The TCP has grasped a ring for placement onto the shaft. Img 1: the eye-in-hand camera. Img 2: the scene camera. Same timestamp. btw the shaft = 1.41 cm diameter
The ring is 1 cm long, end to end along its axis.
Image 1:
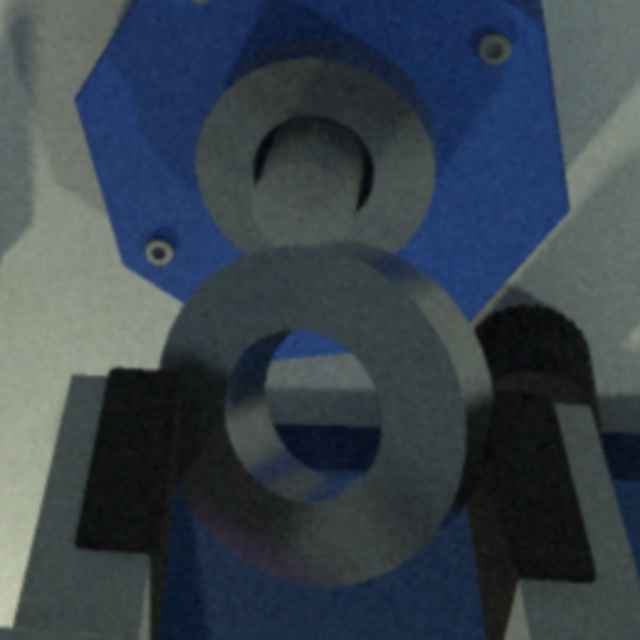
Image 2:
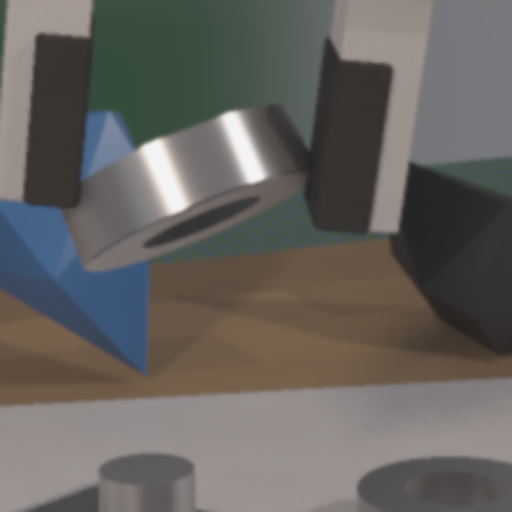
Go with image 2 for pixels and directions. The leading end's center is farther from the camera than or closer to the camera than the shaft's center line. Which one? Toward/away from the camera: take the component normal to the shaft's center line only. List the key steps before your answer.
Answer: Image 2: leading end at (201, 222), shaft at (146, 468)
Image 1: leading end at (338, 398), shaft at (302, 209)
Let g be the gap along the axis, d the offset away from image 2's camera, and s the offset to the right in image 2
s ≈ 9.0 mm
In image 2 it looks 33.7 mm out along the axis: 0.94 g + 0.33 d - 0.01 s = 33.7
In image 1 it looks 18.9 mm out along the axis: 0.45 g - 0.88 d - 0.13 s = 18.9
Solving: g = 37.3 mm, d = -3.8 mm
Answer: Closer

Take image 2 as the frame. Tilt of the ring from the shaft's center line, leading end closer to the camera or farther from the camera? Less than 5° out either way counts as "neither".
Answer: Closer
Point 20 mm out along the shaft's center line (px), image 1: (282, 280)
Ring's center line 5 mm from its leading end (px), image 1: (319, 406)
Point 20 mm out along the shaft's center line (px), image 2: (141, 336)
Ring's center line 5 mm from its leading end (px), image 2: (187, 189)
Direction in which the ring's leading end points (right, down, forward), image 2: [0.38, 0.92, -0.14]
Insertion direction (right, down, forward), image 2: [0.04, 0.98, 0.21]
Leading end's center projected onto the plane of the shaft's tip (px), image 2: (209, 475)
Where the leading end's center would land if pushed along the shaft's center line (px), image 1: (364, 243)
